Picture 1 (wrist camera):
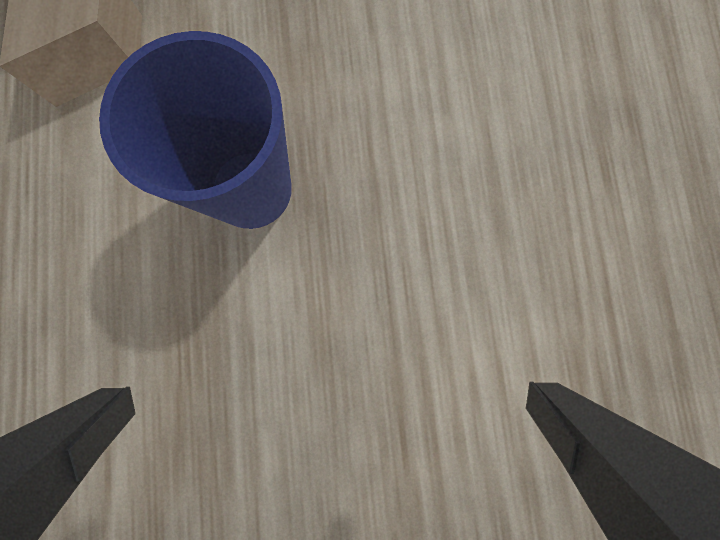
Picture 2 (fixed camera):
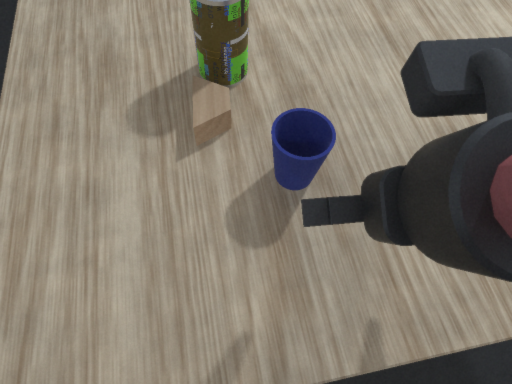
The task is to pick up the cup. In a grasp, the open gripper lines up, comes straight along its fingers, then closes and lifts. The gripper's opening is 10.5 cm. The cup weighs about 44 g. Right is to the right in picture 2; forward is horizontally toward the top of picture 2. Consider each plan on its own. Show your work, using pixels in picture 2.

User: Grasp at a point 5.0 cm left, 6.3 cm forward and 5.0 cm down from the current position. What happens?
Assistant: Open fingertips: (259, 174) and (360, 166)
Their height above the table: 4.6 cm
Way in: clear.
The fingers overlap it by 2.3 cm from their tips.
They meet a corner or a slope.
That's too steep for friction to hold.
Answer: It slips out as the fingers close.

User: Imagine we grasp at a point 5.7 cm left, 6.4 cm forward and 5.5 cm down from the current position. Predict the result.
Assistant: Open fingertips: (252, 175) and (352, 167)
Their height above the table: 4.1 cm
Way in: clear.
The fingers overlap it by 2.8 cm from their tips.
They meet a corner or a slope.
That's too steep for friction to hold.
Answer: It slips out as the fingers close.

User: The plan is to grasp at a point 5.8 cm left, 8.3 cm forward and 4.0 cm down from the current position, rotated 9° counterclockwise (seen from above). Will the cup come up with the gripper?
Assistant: Open fingertips: (252, 158) and (349, 138)
Their height above the table: 5.5 cm
Way in: clear.
The fingers overlap it by 2.5 cm from their tips.
Width at the pads: 5.9 cm
Once gripped, the pads press on it about 15° from head-on.
Weight: about 44 g
Center of mass: (298, 156)
The pads can hold that.
Answer: Yes

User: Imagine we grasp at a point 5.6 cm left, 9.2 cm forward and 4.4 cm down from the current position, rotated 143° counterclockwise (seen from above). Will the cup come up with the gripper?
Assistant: Open fingertips: (260, 122) and (349, 166)
Their height above the table: 5.1 cm
Way in: clear.
The fingers overlap it by 2.9 cm from their tips.
Width at the pads: 5.7 cm
Once gripped, the pads press on it about 15° from head-on.
Weight: about 44 g
Center of mass: (298, 156)
The pads can hold that.
Answer: Yes

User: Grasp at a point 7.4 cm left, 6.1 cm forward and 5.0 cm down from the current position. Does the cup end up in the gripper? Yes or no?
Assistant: Open fingertips: (235, 175) and (337, 168)
Their height above the table: 4.6 cm
Way in: clear.
The fingers overlap it by 2.4 cm from their tips.
They only catch its edge, so the first finger pushes it aside.
Answer: No

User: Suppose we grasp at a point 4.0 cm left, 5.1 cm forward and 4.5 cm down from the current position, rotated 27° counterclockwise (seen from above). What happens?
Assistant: Open fingertips: (278, 203) and (361, 154)
Their height above the table: 5.0 cm
Way in: clear.
Between the pads: nothing. They close 0.8 cm to the side of it.
Answer: The fingers miss it, and close on air.
